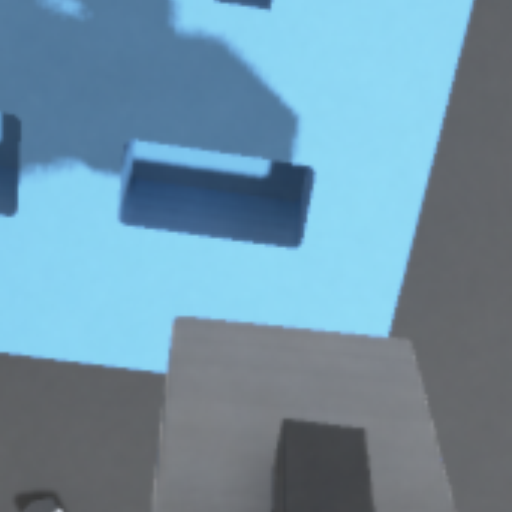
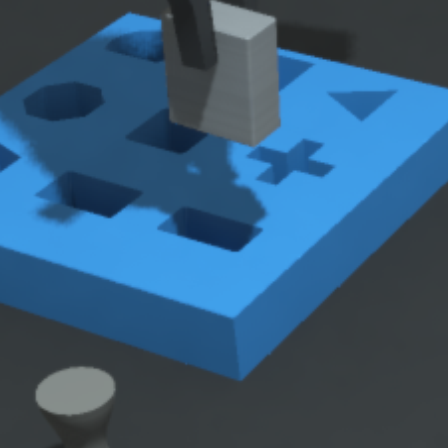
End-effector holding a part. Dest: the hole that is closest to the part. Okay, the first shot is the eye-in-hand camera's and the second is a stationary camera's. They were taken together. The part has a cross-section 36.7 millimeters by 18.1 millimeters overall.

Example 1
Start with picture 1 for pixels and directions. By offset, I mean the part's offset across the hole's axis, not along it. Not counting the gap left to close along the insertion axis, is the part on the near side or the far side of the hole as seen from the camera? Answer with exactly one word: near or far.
far

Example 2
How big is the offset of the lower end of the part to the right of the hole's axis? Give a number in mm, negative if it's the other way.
14.5

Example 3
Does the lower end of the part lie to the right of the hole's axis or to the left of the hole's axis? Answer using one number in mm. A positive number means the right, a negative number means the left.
14.5
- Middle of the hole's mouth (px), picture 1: (215, 196)
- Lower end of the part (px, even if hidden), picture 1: (286, 372)
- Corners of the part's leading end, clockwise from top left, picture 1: (178, 316), (407, 340), (385, 423), (167, 403)
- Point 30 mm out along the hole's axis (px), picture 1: (203, 276)
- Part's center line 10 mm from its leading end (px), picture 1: (289, 414)
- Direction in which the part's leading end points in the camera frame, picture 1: [-0.06, -0.47, 0.88]
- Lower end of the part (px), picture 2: (225, 124)
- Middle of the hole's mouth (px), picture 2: (209, 228)
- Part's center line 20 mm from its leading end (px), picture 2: (221, 74)
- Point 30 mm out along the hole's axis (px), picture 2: (201, 160)
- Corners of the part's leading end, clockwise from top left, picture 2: (171, 122), (197, 102), (279, 127), (253, 147)
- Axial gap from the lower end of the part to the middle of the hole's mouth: 49.9 mm
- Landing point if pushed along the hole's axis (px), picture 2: (238, 241)
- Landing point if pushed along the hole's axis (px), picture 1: (286, 219)
